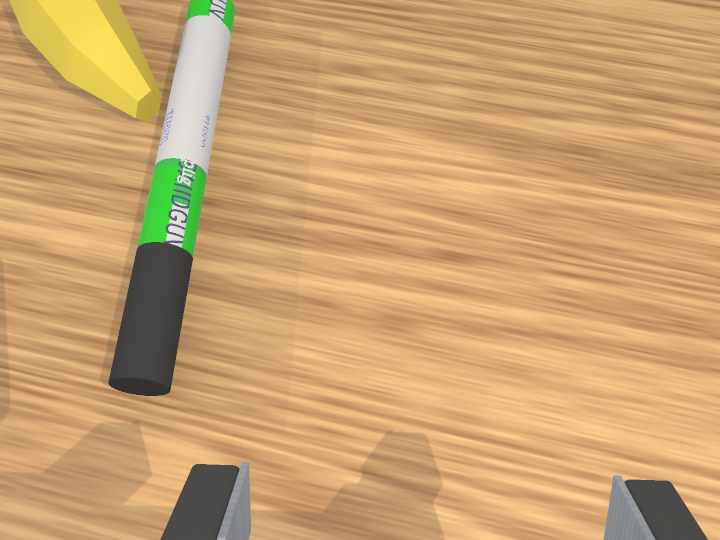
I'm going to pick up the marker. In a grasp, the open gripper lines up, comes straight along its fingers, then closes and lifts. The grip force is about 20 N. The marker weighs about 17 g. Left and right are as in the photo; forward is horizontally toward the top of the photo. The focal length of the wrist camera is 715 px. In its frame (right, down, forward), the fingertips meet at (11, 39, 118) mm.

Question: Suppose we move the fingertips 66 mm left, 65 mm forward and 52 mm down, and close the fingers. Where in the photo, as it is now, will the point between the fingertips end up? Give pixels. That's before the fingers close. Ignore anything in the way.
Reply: (160, 285)

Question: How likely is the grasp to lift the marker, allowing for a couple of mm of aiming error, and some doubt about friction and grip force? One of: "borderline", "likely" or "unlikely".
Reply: borderline

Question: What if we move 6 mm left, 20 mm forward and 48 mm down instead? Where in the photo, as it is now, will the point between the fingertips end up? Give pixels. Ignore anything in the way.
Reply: (381, 447)

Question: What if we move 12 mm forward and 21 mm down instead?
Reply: (417, 459)

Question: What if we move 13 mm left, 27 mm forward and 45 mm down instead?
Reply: (352, 415)

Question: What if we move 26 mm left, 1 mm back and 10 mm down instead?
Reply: (278, 517)

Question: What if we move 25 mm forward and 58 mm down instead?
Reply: (405, 436)
